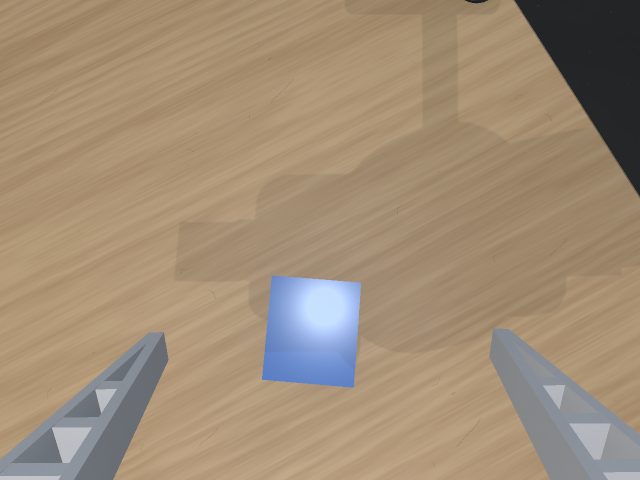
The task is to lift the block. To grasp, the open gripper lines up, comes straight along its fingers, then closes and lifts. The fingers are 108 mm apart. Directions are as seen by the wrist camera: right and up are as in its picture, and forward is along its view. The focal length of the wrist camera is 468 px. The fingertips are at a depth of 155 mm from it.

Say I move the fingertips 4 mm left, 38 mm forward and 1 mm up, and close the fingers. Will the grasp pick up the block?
Yes.

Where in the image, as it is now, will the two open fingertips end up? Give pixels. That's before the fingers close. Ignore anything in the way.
(186, 323) and (446, 320)

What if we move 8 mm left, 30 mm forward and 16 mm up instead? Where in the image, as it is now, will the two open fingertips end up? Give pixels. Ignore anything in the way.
(170, 289) and (442, 286)

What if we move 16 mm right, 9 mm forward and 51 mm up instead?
(219, 195) and (527, 191)

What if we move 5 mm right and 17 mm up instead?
(180, 293) and (505, 290)
